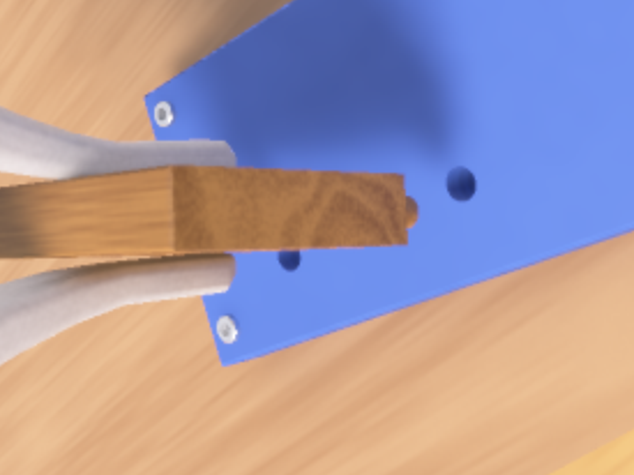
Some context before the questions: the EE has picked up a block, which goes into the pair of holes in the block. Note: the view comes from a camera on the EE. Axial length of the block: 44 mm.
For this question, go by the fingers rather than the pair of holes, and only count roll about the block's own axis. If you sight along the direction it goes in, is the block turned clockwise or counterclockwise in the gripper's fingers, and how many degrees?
Counterclockwise, 7 degrees

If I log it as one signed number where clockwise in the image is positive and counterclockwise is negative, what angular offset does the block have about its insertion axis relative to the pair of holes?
15°

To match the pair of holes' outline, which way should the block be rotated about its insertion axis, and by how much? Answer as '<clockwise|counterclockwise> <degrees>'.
counterclockwise 15

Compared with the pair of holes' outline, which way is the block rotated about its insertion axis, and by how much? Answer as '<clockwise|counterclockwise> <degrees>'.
clockwise 15

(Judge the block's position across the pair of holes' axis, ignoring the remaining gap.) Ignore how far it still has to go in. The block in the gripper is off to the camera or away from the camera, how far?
Away from the camera, 0.8 mm.

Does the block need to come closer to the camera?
Yes.

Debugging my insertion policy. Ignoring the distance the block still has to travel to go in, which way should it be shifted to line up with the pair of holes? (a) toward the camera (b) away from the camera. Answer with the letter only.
a

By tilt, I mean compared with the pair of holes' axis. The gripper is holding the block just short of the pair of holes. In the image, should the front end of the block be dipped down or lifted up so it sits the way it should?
up

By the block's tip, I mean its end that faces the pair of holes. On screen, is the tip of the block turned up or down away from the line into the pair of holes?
down

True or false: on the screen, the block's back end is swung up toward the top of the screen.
True

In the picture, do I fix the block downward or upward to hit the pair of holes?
Fix it downward in the picture.
